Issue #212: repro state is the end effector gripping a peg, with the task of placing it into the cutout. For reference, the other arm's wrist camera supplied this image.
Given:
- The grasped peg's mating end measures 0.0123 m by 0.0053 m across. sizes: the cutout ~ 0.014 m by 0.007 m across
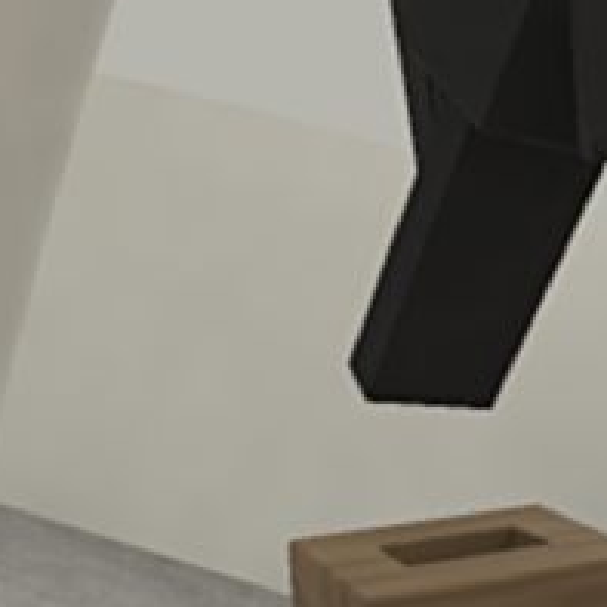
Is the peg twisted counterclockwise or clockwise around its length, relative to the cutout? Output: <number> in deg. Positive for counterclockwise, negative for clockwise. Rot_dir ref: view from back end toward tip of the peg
-1
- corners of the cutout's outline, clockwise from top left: (377, 546), (514, 525), (551, 543), (407, 566)

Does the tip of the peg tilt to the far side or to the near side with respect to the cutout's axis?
far side

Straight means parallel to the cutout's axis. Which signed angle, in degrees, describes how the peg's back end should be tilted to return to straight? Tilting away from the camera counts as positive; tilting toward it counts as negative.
+27°
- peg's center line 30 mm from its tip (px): (547, 80)
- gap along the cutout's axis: 14.0 mm
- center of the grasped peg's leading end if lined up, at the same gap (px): (459, 389)
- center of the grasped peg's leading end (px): (419, 388)

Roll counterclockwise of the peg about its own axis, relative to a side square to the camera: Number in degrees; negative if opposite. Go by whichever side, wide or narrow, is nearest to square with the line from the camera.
32
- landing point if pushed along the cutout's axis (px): (425, 542)

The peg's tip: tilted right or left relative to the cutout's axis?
left

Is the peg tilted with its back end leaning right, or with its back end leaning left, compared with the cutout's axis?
right
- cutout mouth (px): (464, 544)
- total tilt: 33°
